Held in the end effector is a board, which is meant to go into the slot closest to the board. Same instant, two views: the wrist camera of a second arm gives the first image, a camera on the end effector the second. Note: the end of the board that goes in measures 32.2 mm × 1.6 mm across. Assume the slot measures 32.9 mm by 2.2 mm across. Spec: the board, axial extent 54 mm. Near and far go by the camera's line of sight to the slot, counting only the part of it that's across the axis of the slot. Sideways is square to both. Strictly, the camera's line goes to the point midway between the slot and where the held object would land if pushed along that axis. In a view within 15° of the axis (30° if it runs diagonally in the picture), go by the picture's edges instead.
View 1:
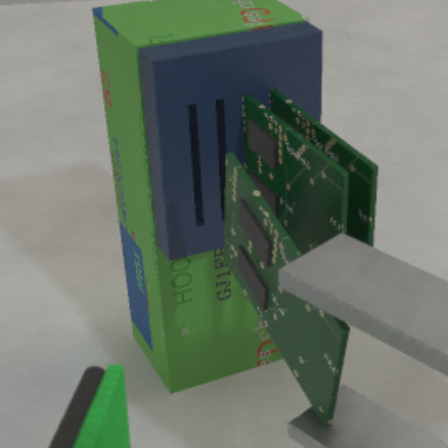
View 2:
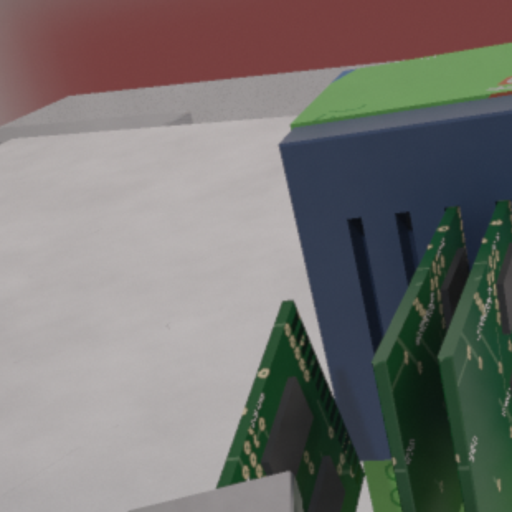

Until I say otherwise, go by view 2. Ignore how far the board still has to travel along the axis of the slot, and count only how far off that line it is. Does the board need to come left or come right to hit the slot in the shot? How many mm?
Right, 1.3 mm
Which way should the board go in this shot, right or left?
It should go right.
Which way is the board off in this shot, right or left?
It's off to the left.
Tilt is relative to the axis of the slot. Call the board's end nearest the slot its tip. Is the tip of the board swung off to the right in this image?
No.
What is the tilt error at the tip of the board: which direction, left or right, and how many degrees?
Left, 8°
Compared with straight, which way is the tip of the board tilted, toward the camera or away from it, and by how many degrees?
Toward the camera, 12°
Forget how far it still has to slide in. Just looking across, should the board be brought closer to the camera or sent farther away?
closer
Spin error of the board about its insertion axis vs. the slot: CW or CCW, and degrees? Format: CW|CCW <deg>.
CCW 3
